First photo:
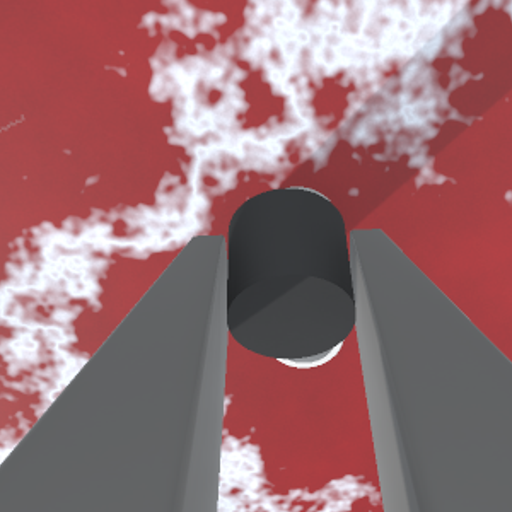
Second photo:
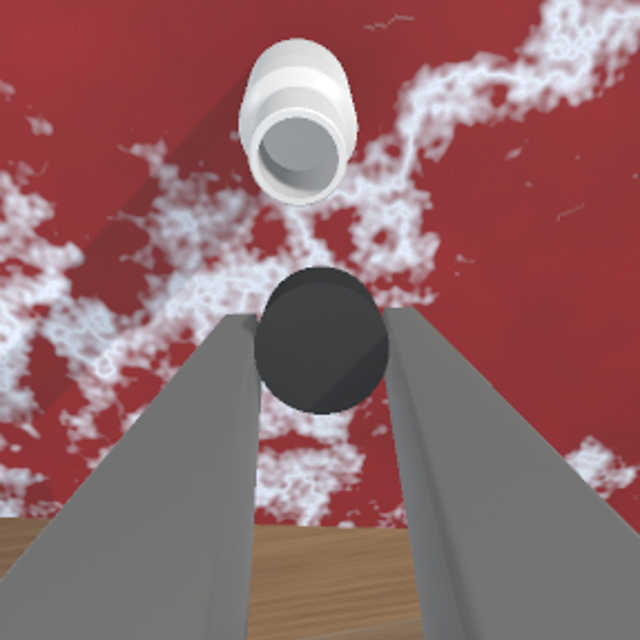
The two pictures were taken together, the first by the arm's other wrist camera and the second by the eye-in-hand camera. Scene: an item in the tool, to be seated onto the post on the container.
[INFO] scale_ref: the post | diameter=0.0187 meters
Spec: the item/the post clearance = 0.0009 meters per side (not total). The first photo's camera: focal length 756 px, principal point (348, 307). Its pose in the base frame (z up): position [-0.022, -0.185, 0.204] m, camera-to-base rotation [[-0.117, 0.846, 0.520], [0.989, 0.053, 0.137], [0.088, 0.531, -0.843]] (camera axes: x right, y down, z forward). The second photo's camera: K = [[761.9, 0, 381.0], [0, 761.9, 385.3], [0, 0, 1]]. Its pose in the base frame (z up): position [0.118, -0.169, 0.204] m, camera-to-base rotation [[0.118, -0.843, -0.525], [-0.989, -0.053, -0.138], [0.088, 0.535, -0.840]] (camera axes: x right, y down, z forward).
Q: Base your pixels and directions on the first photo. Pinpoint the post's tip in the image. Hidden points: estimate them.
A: (304, 336)
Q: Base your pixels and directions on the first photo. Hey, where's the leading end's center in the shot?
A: (287, 232)
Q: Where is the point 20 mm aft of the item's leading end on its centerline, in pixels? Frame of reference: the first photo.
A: (291, 306)
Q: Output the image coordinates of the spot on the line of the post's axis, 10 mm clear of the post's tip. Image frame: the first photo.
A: (306, 362)
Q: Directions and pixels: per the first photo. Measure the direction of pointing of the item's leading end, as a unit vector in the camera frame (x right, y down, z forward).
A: [-0.09, -0.75, 0.66]
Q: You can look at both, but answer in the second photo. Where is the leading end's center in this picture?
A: (321, 324)
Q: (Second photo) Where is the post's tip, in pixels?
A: (298, 159)
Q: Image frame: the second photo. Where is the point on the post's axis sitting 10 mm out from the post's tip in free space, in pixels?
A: (298, 175)
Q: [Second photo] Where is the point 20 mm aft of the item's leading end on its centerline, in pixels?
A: (321, 346)
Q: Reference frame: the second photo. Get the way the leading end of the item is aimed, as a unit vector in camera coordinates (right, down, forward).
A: [-0.08, -0.27, 0.96]
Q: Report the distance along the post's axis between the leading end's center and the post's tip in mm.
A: 8.1 mm
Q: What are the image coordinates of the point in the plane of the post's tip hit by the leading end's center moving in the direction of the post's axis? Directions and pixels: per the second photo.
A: (320, 306)
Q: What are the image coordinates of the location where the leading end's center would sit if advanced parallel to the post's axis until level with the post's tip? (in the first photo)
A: (286, 215)
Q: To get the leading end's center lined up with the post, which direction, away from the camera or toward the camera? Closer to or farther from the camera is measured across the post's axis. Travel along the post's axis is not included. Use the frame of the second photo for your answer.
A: Toward
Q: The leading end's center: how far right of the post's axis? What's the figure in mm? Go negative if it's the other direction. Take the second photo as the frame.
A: 3.7
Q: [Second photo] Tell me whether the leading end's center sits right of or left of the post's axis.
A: Right
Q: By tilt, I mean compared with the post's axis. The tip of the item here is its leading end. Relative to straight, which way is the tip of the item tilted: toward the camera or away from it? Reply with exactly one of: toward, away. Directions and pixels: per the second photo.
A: away
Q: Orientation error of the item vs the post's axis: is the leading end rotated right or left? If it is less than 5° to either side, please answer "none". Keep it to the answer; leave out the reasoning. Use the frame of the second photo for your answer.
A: none
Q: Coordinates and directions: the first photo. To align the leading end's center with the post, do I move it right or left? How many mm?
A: Right, 2.5 mm
